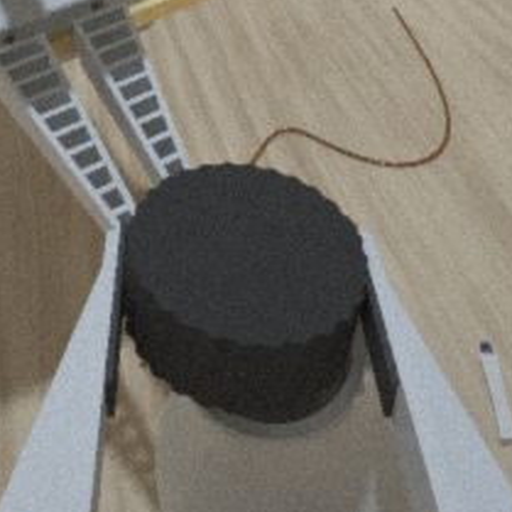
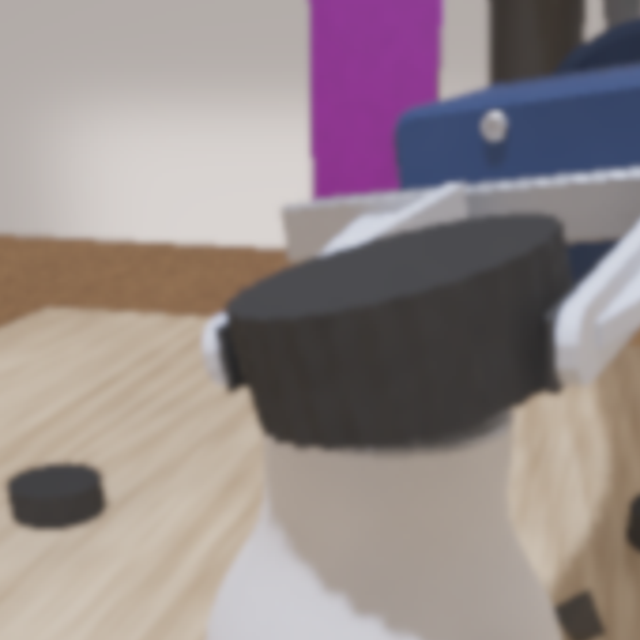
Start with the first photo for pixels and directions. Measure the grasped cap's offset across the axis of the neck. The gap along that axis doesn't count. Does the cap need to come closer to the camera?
Yes.

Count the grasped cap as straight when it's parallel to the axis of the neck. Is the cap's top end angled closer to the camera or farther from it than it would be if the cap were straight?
It's angled farther from the camera.

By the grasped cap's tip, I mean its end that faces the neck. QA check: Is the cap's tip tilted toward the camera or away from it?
The tip is tilted 5° toward the camera.

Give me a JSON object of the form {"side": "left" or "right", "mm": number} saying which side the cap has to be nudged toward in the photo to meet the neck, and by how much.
{"side": "right", "mm": 5.5}

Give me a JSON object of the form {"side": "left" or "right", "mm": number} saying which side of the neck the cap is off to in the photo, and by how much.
{"side": "left", "mm": 5.5}

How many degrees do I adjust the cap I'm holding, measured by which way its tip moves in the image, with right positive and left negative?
13°

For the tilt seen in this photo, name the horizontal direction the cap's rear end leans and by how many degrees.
Right, 13°

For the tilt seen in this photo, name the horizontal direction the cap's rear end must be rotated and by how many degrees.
Left, 13°
